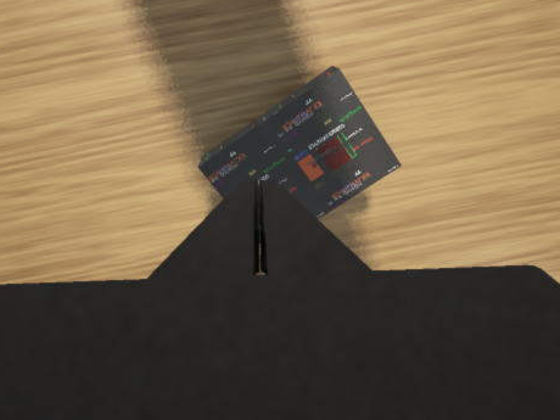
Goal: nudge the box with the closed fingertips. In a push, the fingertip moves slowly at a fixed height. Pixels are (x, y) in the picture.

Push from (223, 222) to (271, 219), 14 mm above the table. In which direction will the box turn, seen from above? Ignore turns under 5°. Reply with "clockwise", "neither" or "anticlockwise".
anticlockwise
